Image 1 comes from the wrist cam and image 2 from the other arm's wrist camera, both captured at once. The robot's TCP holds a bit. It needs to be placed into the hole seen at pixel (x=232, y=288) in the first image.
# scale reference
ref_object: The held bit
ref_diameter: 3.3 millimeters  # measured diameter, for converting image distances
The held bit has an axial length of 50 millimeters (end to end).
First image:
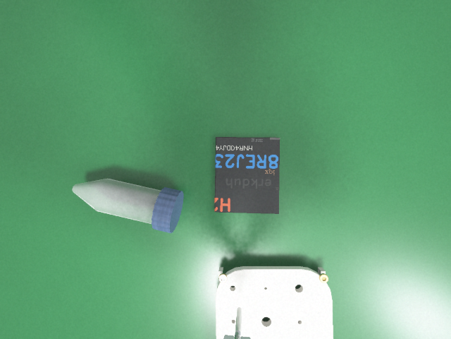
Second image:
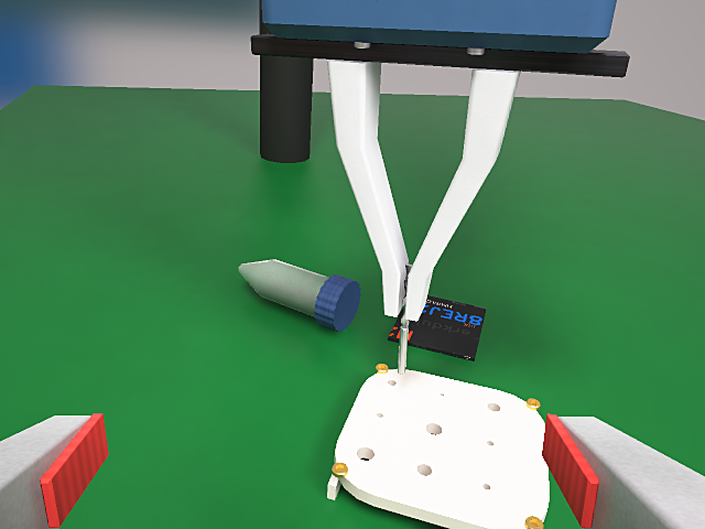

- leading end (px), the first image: (239, 309)
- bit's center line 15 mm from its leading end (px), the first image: (238, 324)
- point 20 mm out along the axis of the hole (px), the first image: (231, 304)
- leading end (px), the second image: (401, 372)
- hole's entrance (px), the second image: (391, 382)
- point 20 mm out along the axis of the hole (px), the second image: (396, 345)
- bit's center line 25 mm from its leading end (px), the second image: (405, 321)
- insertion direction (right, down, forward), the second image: [-0.07, 0.90, 0.44]
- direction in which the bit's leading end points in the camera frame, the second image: [-0.02, 0.90, 0.44]
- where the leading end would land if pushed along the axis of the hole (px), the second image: (398, 395)
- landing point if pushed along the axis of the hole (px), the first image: (239, 299)

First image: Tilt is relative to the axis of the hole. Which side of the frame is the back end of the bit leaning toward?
Left

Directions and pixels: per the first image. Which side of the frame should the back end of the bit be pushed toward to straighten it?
Right

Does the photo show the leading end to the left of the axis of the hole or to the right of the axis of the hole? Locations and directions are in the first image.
right

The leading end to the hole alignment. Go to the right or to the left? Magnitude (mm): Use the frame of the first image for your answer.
left, 4.7 mm

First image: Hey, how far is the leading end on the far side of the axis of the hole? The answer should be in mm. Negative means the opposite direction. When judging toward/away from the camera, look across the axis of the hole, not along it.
7.2

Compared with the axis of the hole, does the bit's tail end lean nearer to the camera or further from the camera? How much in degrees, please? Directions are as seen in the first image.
further, 1 deg

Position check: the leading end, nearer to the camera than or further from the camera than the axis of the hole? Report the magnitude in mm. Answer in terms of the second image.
nearer, 7.9 mm

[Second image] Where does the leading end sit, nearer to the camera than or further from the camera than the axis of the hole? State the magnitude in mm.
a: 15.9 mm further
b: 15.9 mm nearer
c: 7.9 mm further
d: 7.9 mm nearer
d

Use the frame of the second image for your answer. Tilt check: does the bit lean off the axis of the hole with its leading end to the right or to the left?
right

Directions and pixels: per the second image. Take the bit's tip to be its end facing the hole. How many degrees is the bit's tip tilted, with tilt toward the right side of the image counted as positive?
3°
